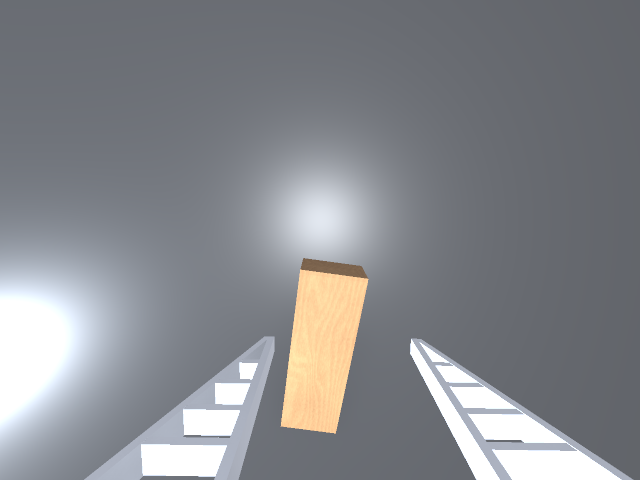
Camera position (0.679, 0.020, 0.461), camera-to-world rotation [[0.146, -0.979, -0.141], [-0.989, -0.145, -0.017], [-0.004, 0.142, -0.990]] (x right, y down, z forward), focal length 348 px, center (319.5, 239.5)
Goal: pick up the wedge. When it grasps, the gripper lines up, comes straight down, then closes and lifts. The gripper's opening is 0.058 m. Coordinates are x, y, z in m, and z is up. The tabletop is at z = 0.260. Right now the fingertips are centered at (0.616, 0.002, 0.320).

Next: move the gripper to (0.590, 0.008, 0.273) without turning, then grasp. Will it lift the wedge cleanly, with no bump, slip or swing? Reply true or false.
true
